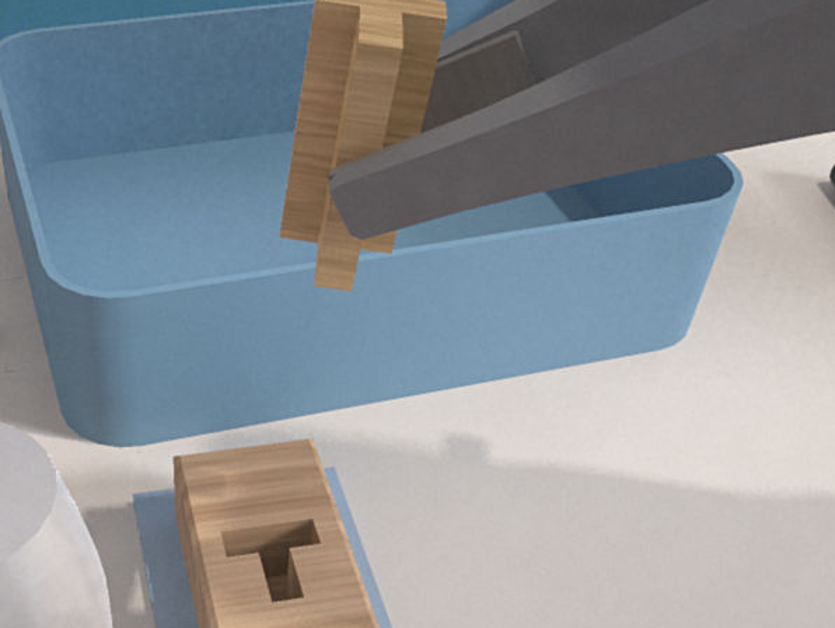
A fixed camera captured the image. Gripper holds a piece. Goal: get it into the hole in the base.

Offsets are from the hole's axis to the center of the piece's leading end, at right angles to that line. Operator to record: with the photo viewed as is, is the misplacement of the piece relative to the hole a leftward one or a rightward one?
Rightward

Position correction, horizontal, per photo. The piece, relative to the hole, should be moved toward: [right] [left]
Left

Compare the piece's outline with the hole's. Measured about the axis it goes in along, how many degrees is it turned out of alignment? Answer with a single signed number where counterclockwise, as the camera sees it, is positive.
-17.0 degrees

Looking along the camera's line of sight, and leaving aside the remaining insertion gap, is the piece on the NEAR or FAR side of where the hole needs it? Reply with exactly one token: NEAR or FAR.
FAR

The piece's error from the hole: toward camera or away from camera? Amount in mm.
Away from camera, 13.6 mm.

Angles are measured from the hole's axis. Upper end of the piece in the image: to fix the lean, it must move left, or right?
left

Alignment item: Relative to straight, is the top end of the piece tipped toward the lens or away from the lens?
The top end is tipped 1.8° away from the lens.

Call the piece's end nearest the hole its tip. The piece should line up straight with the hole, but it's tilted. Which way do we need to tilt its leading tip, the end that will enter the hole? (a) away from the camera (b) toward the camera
a

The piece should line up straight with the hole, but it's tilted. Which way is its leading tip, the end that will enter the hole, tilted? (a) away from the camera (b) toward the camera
b
